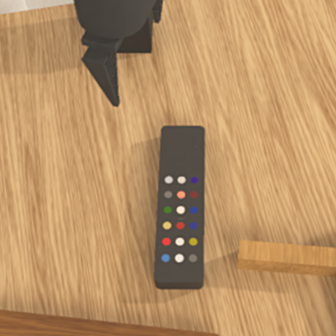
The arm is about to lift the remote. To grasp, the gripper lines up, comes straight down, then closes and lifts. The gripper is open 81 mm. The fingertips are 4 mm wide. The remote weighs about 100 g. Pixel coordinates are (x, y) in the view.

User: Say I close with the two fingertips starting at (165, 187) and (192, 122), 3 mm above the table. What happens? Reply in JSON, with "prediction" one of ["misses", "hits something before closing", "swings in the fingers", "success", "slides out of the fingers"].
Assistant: {"prediction": "hits something before closing"}
